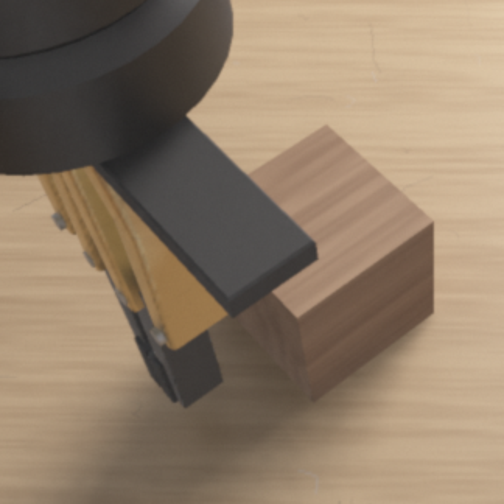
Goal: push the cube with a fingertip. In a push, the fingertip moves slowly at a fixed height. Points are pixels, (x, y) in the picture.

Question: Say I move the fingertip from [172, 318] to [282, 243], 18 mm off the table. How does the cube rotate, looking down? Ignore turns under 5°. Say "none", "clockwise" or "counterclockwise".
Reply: clockwise
